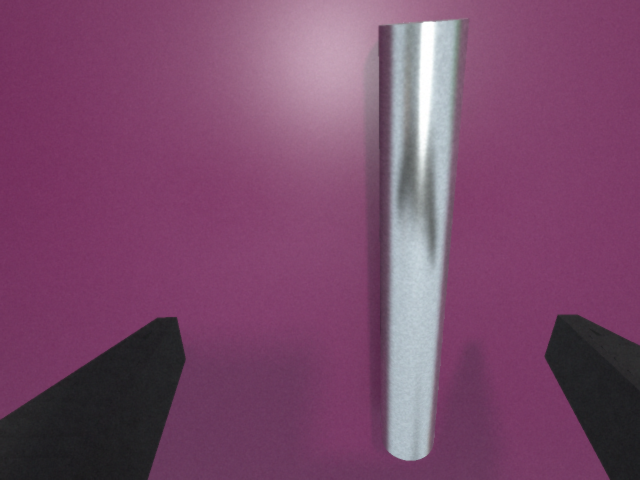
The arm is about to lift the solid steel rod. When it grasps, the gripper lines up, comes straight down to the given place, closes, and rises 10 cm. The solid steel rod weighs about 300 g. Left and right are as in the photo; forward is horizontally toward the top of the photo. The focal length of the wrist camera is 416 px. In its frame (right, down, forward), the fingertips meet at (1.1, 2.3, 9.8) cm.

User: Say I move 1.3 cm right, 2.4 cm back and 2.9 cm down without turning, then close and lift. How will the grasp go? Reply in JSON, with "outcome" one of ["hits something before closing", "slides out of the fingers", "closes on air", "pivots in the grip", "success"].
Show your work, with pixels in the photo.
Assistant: Open fingertips: (258, 336) and (527, 334)
Their height above the table: 0.6 cm
Way in: clear.
The fingers overlap it by 1.3 cm from their tips.
Width at the pads: 1.9 cm
Once gripped, the pads press on it head-on.
Weight: about 300 g
Center of mass: (412, 282), 2.3 cm horizontally from the middle of where it's gripped
The pads can hold that.
Answer: {"outcome": "success"}

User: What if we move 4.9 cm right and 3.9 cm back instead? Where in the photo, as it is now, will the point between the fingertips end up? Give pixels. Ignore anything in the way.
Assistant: (535, 446)
